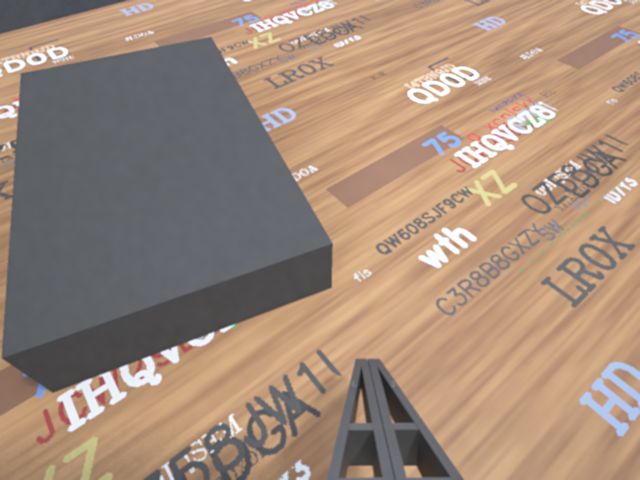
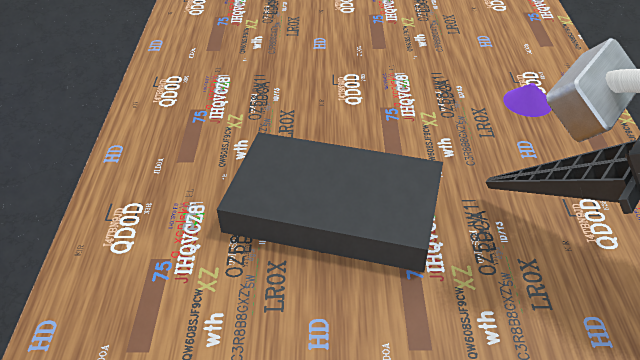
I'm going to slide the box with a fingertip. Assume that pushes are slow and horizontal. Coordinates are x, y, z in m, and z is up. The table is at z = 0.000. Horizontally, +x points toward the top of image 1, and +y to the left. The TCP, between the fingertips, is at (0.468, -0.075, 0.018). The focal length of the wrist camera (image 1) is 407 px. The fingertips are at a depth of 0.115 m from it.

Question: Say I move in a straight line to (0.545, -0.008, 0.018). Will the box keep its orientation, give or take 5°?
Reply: Yes

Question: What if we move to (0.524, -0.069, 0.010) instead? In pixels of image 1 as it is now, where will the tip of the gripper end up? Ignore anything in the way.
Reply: (337, 234)

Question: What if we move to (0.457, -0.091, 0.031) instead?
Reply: (438, 391)

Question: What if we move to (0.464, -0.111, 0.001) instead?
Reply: (480, 403)

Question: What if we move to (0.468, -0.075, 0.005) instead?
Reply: (363, 385)

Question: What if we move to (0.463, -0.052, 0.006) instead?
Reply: (288, 401)

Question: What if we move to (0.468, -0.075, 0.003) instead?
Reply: (361, 387)
